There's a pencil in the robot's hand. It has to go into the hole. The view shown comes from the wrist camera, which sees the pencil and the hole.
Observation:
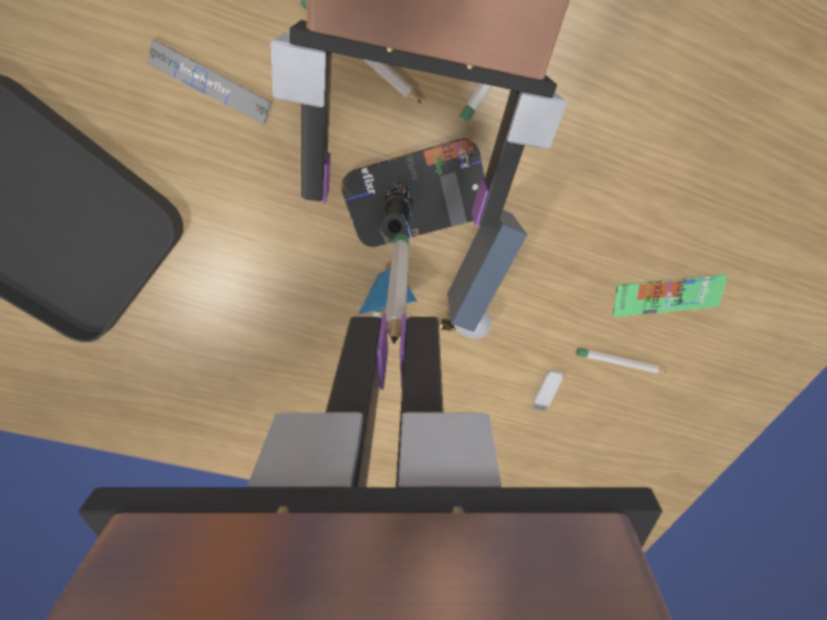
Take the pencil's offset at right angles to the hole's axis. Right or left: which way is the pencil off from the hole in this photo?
It's off to the right.
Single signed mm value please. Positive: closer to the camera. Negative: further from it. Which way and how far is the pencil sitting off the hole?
4.7
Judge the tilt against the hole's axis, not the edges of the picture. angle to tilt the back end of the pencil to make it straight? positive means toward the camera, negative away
+2°
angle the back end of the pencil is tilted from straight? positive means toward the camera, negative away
-2°
